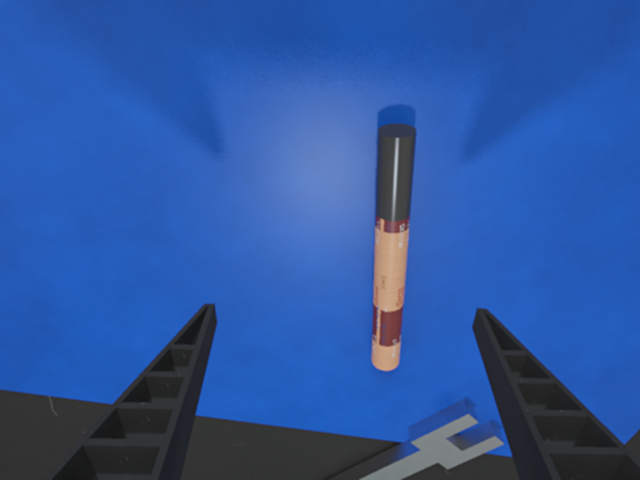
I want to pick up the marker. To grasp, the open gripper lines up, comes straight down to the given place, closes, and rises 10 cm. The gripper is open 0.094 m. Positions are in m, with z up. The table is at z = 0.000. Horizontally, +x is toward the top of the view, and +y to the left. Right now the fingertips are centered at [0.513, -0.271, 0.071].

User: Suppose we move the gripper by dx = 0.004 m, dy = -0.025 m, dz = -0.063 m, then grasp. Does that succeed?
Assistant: Yes

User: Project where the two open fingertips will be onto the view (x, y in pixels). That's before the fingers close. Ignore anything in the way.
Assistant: [294, 214] and [495, 218]

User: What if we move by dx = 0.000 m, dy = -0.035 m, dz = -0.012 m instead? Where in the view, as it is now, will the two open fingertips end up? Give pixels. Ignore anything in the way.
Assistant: [313, 291] and [557, 295]

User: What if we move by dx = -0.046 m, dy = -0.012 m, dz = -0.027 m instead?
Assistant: [263, 347] and [466, 351]
